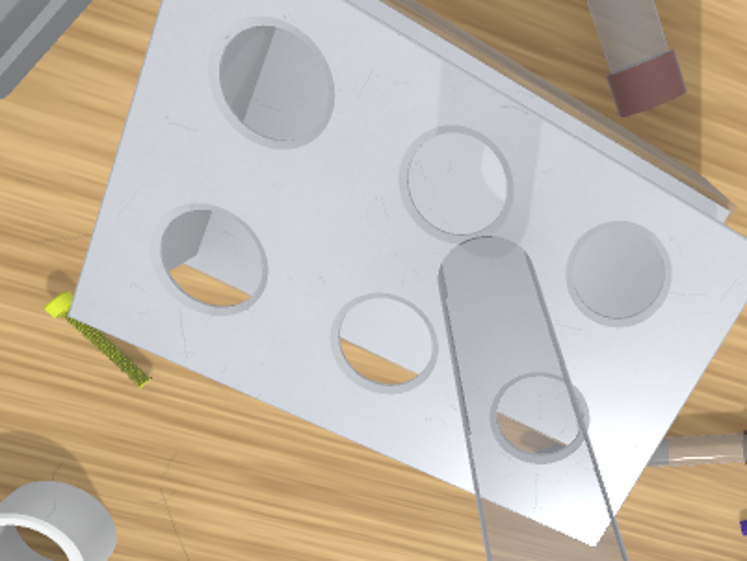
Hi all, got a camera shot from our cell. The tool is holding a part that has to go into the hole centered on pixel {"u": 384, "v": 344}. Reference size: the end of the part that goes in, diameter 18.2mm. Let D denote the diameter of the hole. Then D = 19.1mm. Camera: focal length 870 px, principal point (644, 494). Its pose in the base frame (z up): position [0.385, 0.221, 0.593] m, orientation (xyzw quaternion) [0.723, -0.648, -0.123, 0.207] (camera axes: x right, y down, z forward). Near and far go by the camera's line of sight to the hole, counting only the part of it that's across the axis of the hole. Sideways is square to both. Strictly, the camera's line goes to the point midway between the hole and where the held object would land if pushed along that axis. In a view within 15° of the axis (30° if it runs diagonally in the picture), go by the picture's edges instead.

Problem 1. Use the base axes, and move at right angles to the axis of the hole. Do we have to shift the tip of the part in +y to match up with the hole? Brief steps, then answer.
Move right ≈ -12.3 mm, along [-0.37, -0.93, 0.00]
Move away from the camera ≈ 25.7 mm, along [-0.93, 0.37, 0.00]
y: -12.3 × -0.93 + 25.7 × 0.37 = 20.9 mm
So: yes

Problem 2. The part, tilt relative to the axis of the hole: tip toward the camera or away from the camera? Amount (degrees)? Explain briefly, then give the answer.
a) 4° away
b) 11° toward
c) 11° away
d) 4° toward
Tip at (486, 277)
50 mm back along its center line: (530, 453)
If it were straight, that would be at (461, 363)
The difference has a component of 60.4 px away from the camera
At about 6.48 px/mm, that's 60.4 / 6.48 = 9.3 mm
Its back end leans asin(9.3 / 50) = 11° that way, so its tip points toward the camera
So: b

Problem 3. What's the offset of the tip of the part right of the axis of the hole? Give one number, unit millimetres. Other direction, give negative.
12.3

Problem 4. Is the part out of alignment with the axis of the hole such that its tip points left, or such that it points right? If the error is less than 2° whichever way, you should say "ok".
left

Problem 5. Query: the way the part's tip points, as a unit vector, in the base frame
[0.28, 0.21, -0.94]

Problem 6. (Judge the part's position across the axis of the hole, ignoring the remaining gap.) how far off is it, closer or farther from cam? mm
closer, 25.7 mm

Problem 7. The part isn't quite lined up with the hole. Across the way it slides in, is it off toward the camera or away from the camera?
toward

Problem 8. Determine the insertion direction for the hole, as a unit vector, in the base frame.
[0.00, 0.00, -1.00]
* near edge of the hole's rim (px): (402, 305)
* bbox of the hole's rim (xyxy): [337, 299, 431, 387]
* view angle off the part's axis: 32°
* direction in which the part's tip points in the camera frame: [-0.25, -0.70, 0.67]
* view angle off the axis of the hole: 21°
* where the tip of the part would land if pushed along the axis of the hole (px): (491, 262)
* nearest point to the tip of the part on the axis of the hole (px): (373, 364)
